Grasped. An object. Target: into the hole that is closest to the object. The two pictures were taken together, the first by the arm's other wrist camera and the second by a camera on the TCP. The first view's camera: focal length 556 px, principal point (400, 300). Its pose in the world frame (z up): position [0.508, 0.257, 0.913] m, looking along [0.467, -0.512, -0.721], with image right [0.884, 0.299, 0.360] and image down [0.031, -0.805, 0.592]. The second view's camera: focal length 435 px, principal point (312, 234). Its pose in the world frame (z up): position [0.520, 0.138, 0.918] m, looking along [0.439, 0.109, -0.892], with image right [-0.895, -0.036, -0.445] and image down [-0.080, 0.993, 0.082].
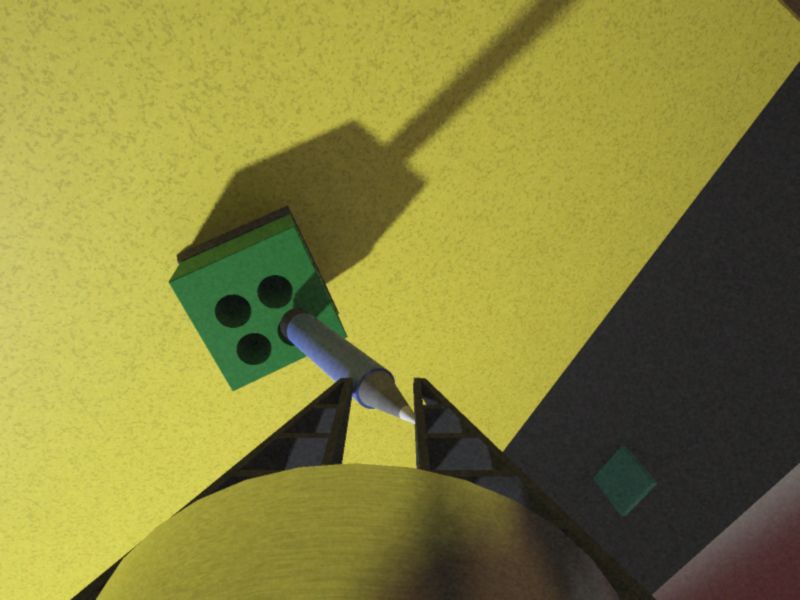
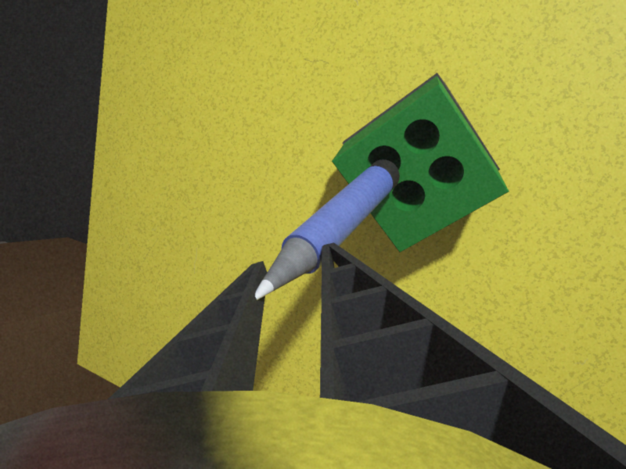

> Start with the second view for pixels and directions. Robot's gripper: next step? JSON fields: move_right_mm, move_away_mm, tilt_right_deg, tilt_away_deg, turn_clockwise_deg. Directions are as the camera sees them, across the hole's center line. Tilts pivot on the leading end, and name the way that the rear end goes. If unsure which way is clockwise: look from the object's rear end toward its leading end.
{"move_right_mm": -1.8, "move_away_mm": -3.5, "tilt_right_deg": 15, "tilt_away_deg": -8, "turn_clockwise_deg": 0}
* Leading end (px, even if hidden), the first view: (295, 322)
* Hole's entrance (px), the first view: (294, 330)
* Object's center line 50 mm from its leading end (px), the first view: (352, 369)
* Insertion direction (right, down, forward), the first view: [-0.24, -0.28, 0.93]
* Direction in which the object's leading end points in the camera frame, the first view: [-0.50, -0.25, 0.83]
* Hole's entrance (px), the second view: (383, 162)
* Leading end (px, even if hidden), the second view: (385, 174)
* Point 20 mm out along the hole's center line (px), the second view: (379, 177)
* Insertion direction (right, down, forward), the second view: [0.23, -0.41, 0.88]
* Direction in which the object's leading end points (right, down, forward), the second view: [0.48, -0.44, 0.76]
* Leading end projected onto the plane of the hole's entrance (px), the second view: (385, 171)
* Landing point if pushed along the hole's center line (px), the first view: (294, 320)
